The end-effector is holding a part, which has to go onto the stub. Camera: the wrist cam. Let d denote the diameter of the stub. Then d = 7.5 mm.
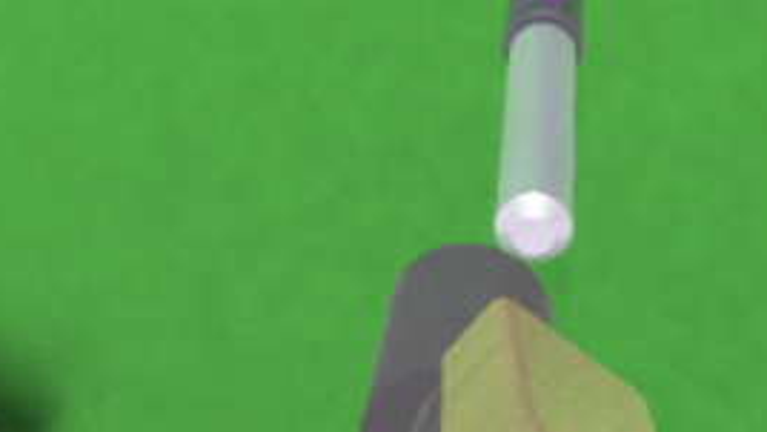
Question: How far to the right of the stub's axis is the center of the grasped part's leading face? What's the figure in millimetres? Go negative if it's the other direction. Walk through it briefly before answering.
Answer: Leading end at (470, 313), stub at (533, 236)
Gap along the axis ≈ 13.7 mm
Pushed straight on, it lands at (477, 239)
Its miss has a component of 55.0 px left
Scale that way ≈ 10.39 px/mm
Offset = 55.0 / 10.39 = 5.3 mm
Answer: -5.3
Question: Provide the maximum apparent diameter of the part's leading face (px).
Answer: 163 px
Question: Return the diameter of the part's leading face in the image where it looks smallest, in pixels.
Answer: 139 px
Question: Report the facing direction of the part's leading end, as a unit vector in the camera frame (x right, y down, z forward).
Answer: [0.08, -0.61, 0.78]
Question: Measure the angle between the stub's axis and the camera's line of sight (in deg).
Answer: 29 degrees
